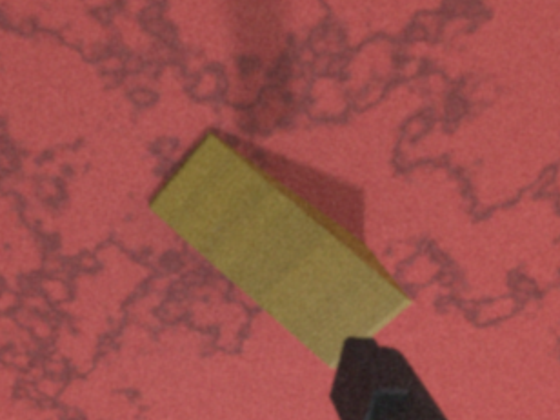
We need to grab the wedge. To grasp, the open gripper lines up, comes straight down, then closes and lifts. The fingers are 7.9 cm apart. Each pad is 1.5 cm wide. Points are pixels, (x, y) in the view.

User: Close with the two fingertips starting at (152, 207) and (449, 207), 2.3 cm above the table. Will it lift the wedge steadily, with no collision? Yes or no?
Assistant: No
